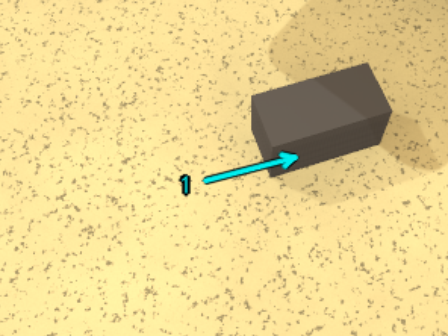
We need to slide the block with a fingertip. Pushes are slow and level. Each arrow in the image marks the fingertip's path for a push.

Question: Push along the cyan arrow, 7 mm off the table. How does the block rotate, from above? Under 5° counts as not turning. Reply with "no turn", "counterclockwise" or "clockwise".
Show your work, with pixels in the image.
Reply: The push goes from (205, 180) to (294, 157).
In the image, it goes mostly right.
The center of mass is at (318, 121). Projected to the push's height, it's at (317, 128).
The push's line passes below the center of mass.
Pushing right, below the center of mass, turns it counterclockwise.
Answer: counterclockwise
